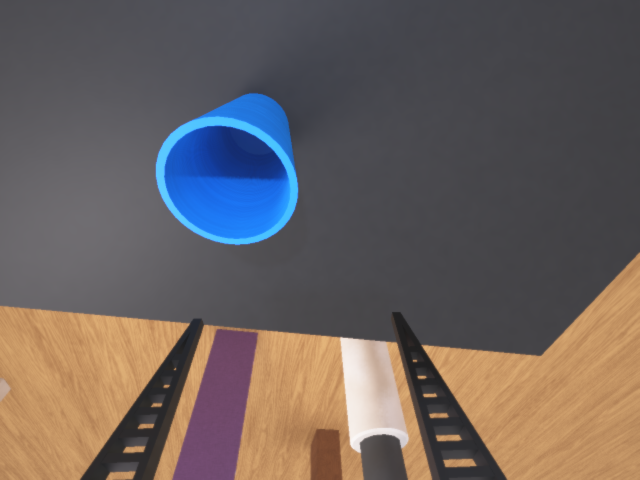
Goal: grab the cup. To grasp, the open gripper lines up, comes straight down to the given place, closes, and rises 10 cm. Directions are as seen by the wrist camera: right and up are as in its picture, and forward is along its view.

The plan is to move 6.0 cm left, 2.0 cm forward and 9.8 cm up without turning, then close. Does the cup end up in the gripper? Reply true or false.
false
